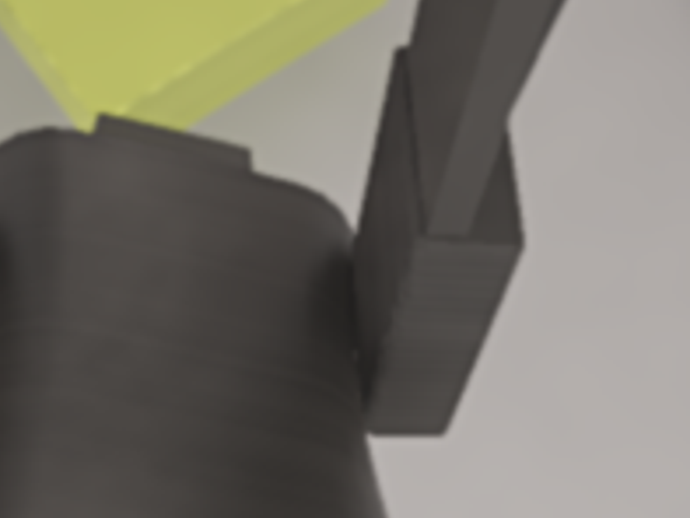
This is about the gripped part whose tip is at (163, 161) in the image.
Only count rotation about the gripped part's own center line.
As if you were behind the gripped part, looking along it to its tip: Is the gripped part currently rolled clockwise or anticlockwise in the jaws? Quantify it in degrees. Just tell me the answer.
Clockwise, 15 degrees

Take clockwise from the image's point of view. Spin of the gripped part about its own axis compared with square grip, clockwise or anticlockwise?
Clockwise
